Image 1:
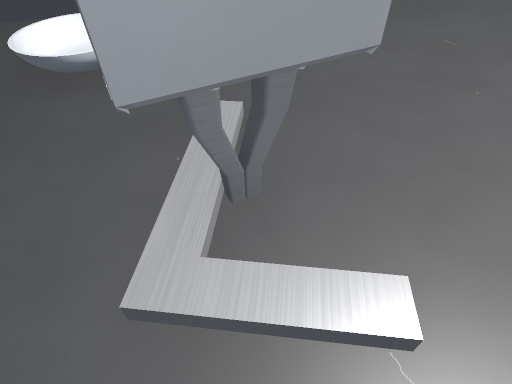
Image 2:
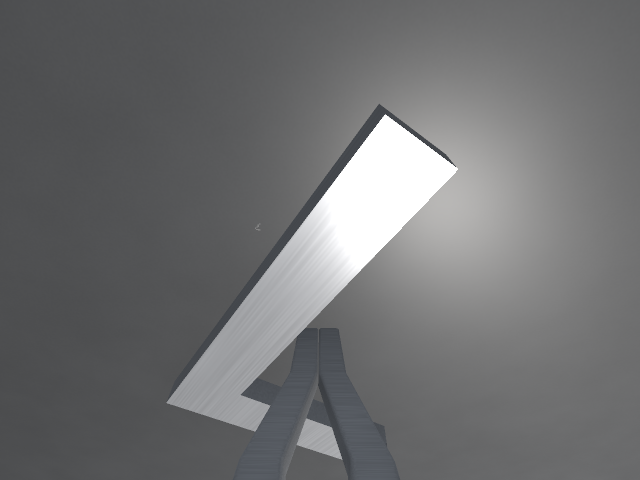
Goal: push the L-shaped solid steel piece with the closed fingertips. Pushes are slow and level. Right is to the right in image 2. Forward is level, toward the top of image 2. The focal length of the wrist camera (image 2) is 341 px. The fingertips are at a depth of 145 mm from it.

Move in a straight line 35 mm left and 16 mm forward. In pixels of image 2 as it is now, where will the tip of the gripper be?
(230, 309)

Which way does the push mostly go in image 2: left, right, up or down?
left

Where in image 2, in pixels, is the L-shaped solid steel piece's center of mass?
(288, 356)

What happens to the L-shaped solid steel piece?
It slides, and turns counterclockwise by about 15° (seen from above).
